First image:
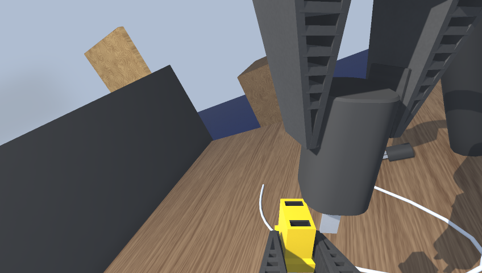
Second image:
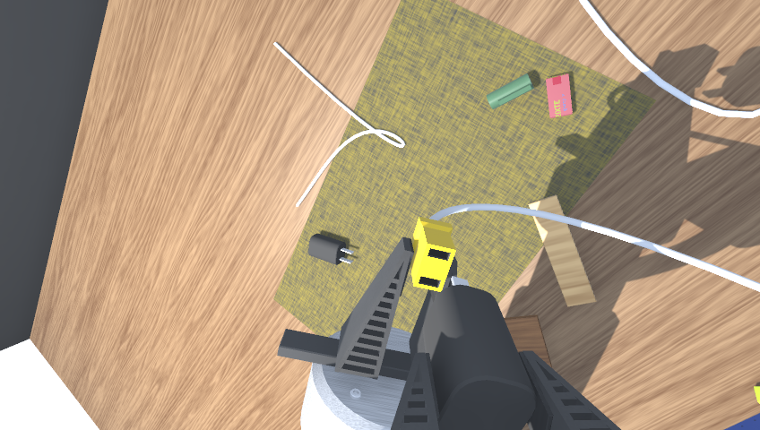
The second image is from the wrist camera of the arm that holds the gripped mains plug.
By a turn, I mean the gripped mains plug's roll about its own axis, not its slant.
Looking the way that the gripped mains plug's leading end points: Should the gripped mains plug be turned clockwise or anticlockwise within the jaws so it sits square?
anticlockwise
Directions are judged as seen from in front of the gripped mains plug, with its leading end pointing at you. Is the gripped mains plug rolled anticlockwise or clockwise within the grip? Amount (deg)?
anticlockwise, 19°
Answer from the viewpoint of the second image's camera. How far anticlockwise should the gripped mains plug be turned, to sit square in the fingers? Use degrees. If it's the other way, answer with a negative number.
19
